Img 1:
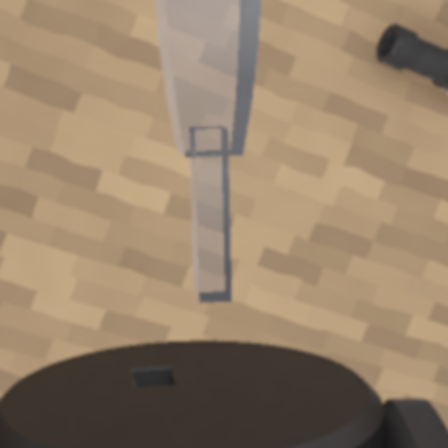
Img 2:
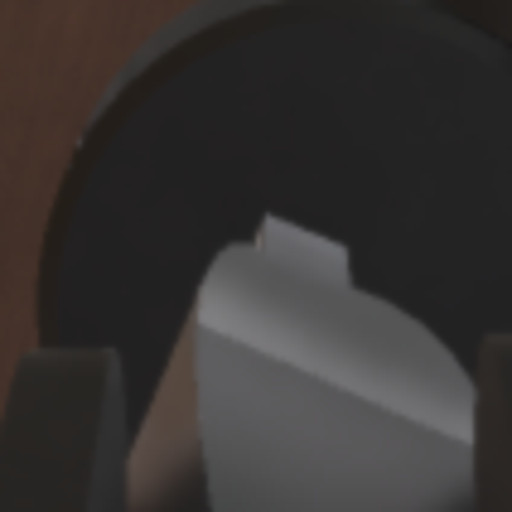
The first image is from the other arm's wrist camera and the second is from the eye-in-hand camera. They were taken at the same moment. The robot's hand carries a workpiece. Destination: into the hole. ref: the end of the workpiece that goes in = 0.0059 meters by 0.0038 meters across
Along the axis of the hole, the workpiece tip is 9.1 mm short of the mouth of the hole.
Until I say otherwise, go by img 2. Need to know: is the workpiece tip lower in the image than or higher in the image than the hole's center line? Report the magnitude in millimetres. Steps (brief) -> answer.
Tip at (295, 255), hole at (251, 315)
Gap along the axis ≈ 9.1 mm
Pushed straight in, it lands at (294, 225)
Its miss has a component of 89.8 px up in the image
Scale that way ≈ 14.05 px/mm
Offset = 89.8 / 14.05 = 6.4 mm
=> Higher, 6.4 mm
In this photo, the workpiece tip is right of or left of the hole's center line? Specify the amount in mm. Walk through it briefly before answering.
Tip at (295, 255), hole at (251, 315)
Gap along the axis ≈ 9.1 mm
Pushed straight in, it lands at (294, 225)
Its miss has a component of 42.9 px right
Scale that way ≈ 13.88 px/mm
Offset = 42.9 / 13.88 = 3.1 mm
=> Right, 3.1 mm
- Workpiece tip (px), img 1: (212, 296)
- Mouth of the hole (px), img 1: (153, 376)
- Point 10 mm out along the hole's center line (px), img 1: (151, 292)
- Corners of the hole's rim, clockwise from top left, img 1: (131, 369), (170, 366), (177, 383), (136, 387)
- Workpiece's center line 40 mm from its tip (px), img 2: (301, 444)
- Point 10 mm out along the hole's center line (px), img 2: (249, 355)
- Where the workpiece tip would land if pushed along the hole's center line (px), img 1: (214, 373)
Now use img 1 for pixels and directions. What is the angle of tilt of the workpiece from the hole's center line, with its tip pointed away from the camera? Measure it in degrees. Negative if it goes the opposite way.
0
